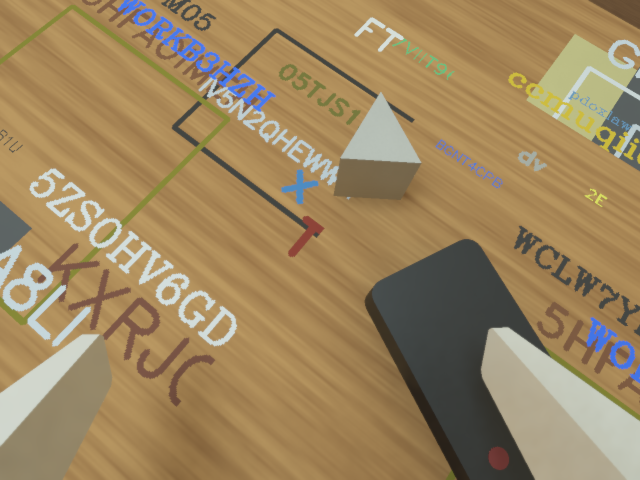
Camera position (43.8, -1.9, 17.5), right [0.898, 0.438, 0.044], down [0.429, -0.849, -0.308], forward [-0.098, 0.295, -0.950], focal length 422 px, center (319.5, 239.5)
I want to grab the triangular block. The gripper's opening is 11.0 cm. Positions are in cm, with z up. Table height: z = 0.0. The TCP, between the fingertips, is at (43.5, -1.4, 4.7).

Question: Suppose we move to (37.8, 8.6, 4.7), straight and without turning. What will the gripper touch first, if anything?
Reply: Nothing

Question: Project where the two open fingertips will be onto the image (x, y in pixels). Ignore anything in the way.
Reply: (135, 35) and (429, 40)

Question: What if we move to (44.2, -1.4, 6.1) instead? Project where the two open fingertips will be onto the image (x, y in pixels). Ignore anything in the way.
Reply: (106, 367) and (531, 358)

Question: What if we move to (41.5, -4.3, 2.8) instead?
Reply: (26, 417) and (375, 409)

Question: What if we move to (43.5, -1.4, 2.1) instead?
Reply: (140, 360) and (454, 354)

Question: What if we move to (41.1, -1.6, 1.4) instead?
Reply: (88, 338) and (387, 333)

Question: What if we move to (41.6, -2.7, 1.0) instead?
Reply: (87, 372) and (386, 366)
